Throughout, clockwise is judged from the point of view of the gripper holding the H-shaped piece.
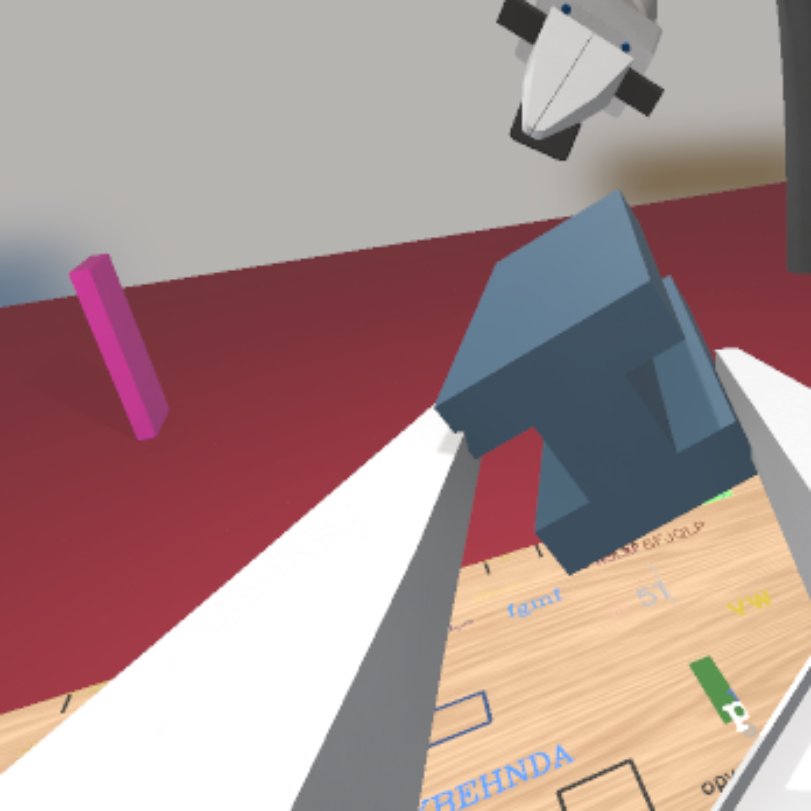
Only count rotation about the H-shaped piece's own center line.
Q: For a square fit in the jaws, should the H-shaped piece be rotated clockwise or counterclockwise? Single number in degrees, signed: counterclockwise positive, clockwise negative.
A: -26.0

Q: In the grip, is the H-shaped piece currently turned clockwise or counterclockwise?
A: Counterclockwise
